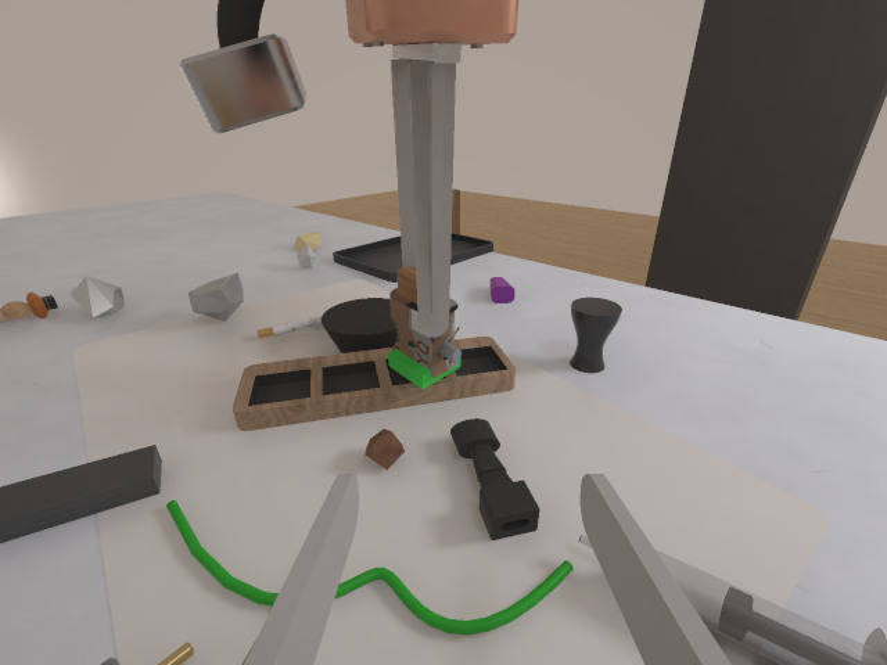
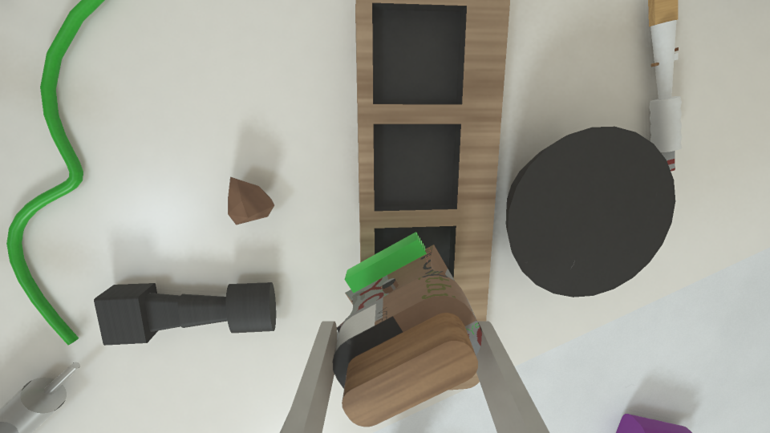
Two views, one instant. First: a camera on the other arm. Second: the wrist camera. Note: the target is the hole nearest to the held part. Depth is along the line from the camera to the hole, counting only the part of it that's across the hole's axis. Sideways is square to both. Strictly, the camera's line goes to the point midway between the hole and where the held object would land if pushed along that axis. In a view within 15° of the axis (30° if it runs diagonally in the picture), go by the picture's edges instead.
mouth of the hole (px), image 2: x=414, y=265
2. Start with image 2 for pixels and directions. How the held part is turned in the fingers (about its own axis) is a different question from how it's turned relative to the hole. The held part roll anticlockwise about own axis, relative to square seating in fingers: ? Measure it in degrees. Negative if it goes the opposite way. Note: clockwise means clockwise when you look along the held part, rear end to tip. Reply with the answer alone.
30
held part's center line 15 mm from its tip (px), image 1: x=424, y=348
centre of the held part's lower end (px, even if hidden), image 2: x=400, y=281
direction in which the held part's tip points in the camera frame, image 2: [0.00, -0.25, 0.97]
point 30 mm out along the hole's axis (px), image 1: x=412, y=325
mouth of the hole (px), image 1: x=414, y=368
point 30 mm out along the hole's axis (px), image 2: x=430, y=299
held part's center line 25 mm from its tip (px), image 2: x=403, y=311
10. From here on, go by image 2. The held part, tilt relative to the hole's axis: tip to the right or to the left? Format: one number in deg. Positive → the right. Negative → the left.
5
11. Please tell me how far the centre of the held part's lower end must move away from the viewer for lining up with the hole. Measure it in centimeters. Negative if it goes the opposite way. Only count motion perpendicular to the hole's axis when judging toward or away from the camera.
-0.29
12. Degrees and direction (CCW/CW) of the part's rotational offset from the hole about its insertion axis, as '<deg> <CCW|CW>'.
30 CCW
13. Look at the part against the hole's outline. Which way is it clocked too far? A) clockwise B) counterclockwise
B
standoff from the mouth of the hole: 0.30 cm
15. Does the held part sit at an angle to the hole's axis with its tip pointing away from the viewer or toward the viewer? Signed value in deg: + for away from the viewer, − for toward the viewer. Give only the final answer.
2
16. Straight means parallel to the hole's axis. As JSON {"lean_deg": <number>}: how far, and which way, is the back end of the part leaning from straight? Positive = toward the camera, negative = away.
{"lean_deg": 2}
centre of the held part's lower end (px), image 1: x=424, y=367
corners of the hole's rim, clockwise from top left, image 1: x=385, y=359, x=434, y=353, x=446, y=378, x=392, y=385
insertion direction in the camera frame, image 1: [0.01, 0.88, 0.47]
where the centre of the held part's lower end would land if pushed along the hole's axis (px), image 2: x=399, y=278
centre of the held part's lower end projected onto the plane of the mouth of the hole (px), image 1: x=424, y=372
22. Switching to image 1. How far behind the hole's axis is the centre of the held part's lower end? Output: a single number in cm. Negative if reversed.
-0.52
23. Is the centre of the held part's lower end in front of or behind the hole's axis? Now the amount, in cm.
0.52 cm in front
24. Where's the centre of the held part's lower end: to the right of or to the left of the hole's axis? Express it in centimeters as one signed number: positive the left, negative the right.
-0.64
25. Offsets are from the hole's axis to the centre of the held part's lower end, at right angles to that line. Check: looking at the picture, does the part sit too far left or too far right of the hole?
Too far right
